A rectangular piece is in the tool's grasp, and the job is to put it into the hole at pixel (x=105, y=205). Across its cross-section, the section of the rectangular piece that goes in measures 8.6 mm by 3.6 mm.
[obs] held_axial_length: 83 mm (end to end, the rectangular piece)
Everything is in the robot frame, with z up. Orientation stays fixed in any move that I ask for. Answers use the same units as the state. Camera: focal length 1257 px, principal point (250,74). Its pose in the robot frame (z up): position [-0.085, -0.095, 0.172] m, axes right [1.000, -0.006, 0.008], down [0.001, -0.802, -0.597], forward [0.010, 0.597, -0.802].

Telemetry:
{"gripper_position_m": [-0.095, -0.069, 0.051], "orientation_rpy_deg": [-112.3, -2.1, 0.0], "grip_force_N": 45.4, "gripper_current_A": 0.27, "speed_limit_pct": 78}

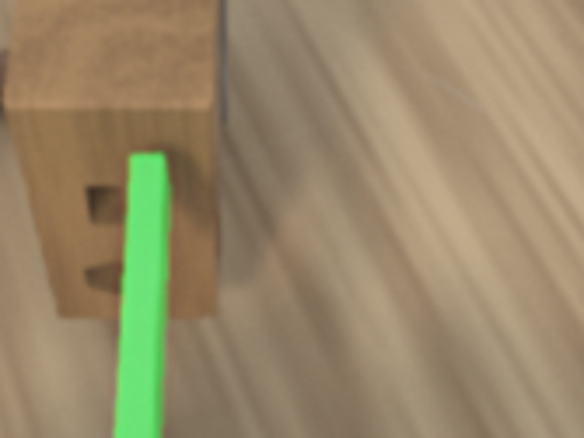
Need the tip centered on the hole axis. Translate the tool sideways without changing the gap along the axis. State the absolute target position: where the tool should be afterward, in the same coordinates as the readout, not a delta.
[-0.101, -0.069, 0.039]

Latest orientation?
[-112.3, -2.1, 0.0]

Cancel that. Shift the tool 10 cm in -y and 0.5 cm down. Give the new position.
[-0.095, -0.169, 0.046]
